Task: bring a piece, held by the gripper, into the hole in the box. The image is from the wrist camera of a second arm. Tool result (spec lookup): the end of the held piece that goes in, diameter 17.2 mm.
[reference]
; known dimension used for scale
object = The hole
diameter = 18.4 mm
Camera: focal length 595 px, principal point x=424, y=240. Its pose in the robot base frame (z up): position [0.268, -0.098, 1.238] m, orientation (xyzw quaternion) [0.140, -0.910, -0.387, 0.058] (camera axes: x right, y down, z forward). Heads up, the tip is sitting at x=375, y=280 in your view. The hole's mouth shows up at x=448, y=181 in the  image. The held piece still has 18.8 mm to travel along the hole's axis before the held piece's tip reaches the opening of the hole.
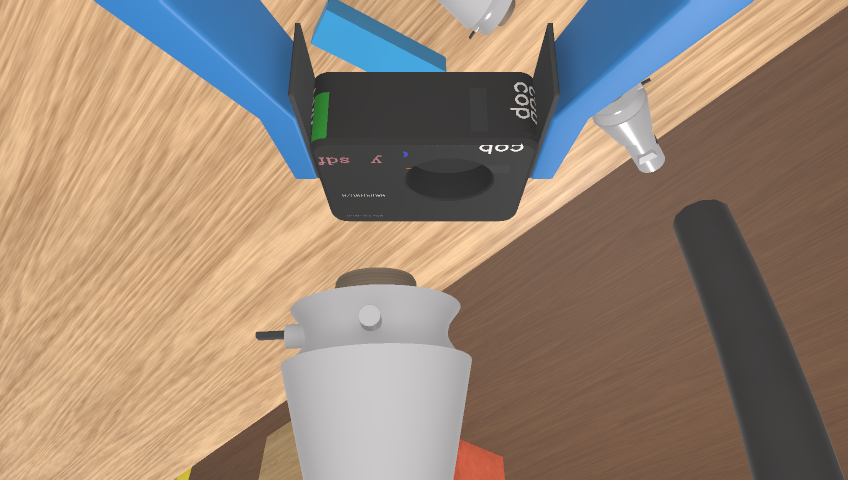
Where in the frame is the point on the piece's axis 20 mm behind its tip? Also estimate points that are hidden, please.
x=377, y=375
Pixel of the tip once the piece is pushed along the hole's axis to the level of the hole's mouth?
x=378, y=201
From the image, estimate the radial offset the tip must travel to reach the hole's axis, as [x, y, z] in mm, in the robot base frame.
[-12.0, -13.2, 3.6]
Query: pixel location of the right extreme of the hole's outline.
x=492, y=181
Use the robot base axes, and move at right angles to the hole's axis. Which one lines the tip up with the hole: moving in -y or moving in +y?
-y
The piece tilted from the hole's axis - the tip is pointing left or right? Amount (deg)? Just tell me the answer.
3 degrees left
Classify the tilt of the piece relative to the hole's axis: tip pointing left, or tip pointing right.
left
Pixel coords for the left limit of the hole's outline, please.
x=405, y=180
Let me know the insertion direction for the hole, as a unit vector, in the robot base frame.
[0.12, -0.36, -0.93]
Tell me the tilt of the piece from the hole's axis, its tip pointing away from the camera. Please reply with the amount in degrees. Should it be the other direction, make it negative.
1
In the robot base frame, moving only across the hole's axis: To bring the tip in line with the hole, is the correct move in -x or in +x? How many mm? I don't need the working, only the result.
12.0 mm -x
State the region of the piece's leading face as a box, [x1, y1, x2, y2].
[337, 267, 413, 292]
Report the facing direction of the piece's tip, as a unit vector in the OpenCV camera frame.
[-0.05, -0.92, 0.39]
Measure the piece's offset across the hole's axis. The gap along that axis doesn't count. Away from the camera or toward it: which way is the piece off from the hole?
away
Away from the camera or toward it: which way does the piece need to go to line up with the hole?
toward
